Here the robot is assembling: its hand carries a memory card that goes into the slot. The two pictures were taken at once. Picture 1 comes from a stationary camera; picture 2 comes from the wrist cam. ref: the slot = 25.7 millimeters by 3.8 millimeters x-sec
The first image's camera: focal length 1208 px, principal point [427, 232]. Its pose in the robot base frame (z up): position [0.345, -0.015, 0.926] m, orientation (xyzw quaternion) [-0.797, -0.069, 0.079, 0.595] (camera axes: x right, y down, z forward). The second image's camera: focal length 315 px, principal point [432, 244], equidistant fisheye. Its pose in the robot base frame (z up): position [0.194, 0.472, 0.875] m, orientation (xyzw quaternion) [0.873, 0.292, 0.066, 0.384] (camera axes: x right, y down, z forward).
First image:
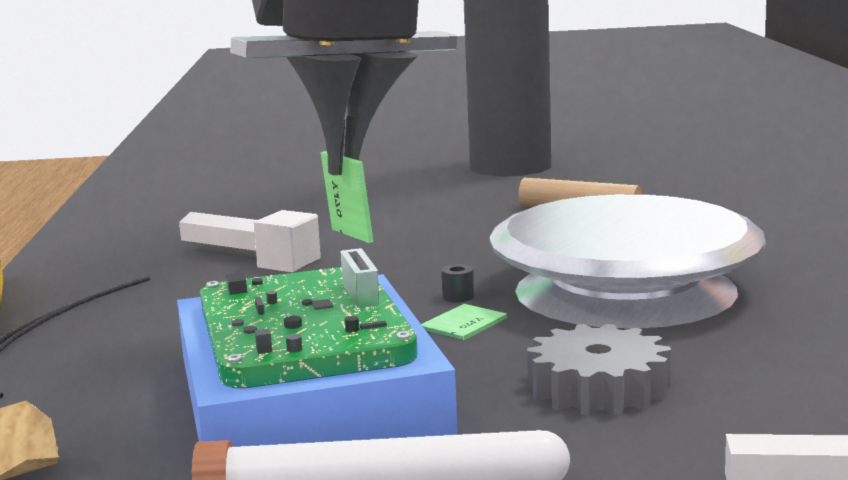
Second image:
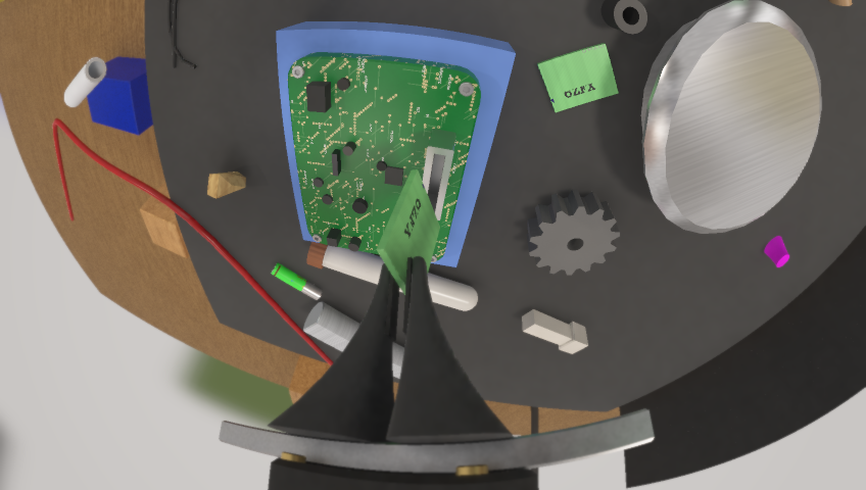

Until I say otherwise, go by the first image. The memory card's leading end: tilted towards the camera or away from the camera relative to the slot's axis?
Away
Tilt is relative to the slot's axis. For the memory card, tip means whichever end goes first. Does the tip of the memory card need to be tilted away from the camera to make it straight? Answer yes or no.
no
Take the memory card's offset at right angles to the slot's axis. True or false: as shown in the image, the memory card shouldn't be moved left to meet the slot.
True
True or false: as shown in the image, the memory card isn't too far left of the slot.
False
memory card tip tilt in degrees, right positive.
4.3
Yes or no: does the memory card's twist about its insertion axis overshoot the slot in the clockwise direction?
No
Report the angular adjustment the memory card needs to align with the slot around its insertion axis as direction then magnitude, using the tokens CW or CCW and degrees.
CW 24.7
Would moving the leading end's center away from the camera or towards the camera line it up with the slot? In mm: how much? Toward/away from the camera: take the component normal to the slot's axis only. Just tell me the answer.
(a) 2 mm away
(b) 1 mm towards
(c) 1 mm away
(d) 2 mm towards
b
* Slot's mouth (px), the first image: [358, 260]
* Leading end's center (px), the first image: [352, 235]
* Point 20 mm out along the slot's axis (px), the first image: [355, 210]
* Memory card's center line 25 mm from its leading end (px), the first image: [343, 174]
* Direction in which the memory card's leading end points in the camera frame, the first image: [0.11, 0.93, 0.36]
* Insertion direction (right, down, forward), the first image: [0.04, 0.96, 0.28]
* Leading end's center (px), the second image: [426, 200]
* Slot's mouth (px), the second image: [434, 186]
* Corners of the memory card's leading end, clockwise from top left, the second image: [411, 170], [417, 169], [440, 226], [434, 227]
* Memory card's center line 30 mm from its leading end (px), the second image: [401, 275]
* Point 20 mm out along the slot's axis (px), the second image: [427, 224]
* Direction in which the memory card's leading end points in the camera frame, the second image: [0.20, -0.74, 0.65]
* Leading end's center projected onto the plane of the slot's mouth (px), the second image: [430, 182]
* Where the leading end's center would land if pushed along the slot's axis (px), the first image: [354, 260]
